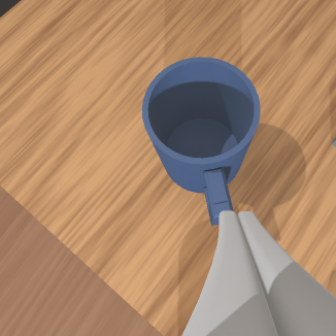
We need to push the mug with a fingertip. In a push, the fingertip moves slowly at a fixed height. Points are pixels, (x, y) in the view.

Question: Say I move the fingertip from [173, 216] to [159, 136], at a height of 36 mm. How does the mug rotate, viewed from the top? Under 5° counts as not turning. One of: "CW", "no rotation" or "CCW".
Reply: CW

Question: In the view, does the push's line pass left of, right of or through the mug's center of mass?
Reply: Left of it

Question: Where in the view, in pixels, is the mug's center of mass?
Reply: [203, 145]

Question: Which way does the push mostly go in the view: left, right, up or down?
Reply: up
